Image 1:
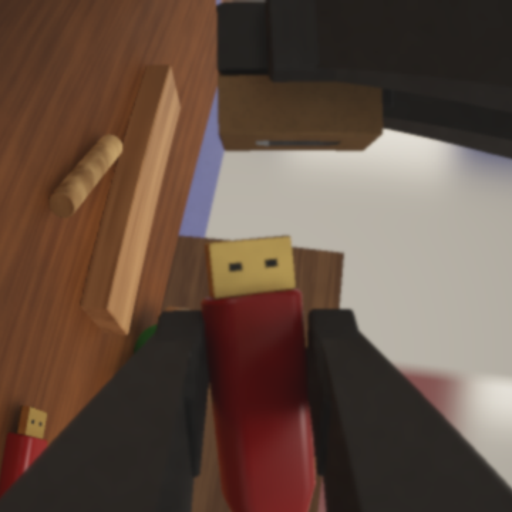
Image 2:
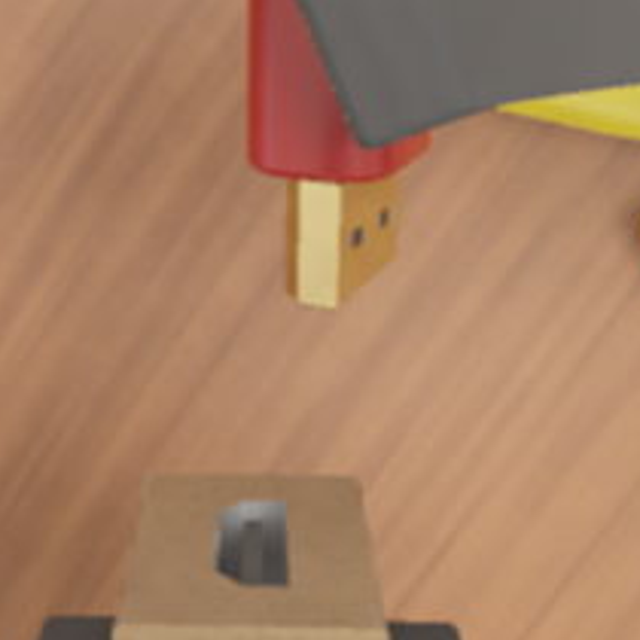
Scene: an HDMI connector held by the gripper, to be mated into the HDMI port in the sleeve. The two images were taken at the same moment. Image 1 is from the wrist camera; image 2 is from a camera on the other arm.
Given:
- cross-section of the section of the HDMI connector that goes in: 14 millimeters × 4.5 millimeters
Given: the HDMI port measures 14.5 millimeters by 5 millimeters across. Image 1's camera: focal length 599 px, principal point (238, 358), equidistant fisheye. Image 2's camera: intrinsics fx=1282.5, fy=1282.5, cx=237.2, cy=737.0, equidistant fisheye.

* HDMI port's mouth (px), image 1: (297, 143)
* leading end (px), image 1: (245, 239)
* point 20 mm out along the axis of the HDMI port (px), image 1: (299, 257)
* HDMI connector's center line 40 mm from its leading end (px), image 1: (267, 470)
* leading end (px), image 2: (338, 280)
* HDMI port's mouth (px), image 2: (252, 540)
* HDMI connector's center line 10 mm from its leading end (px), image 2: (342, 145)
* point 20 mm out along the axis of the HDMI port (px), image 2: (256, 259)
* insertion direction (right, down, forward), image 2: [-0.01, 0.84, 0.55]
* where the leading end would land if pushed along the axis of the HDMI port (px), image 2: (330, 493)
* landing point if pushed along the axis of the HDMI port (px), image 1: (244, 137)
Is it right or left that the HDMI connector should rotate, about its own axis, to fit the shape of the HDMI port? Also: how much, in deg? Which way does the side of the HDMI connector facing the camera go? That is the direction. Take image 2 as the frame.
right, 22 degrees
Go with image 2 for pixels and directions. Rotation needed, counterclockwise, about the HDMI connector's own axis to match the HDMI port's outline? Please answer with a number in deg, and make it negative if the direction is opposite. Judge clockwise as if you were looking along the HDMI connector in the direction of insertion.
+22
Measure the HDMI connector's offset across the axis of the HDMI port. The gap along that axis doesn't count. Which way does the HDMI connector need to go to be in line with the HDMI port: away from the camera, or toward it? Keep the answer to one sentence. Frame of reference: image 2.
It needs to go toward the camera.
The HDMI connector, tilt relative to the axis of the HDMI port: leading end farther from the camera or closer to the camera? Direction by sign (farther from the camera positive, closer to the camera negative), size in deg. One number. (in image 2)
+5
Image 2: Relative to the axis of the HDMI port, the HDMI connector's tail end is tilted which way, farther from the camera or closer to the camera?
closer
